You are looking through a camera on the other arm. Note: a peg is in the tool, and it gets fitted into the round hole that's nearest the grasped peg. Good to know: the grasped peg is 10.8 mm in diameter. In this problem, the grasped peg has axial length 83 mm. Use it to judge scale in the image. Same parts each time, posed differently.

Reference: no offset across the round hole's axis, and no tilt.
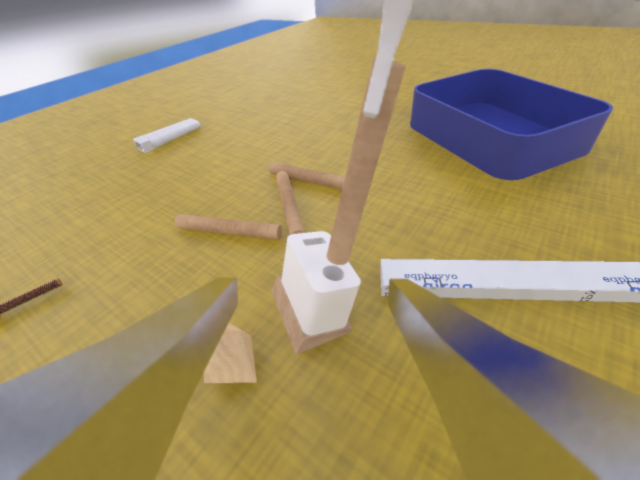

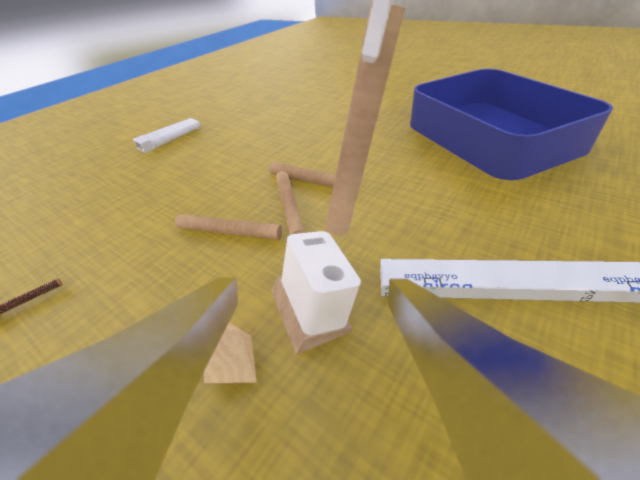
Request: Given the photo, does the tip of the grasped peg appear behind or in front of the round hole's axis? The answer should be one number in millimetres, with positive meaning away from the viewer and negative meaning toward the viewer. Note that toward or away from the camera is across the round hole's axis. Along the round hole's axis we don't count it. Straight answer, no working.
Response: +1.5
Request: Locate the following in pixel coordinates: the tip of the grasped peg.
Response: x=336, y=228

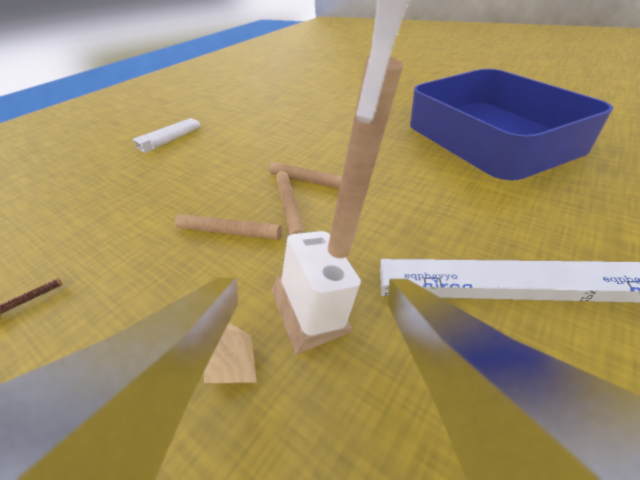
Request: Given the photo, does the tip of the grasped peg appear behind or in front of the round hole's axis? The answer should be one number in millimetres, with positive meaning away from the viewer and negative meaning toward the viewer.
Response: +2.2
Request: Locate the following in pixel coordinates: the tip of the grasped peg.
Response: x=338, y=249

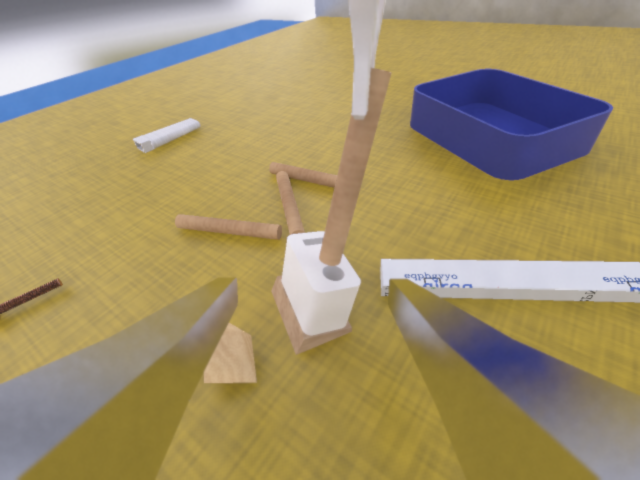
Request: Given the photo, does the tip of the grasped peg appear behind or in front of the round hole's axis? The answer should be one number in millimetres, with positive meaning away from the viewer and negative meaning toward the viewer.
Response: +1.6
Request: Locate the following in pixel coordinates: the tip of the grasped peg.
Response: x=329, y=259
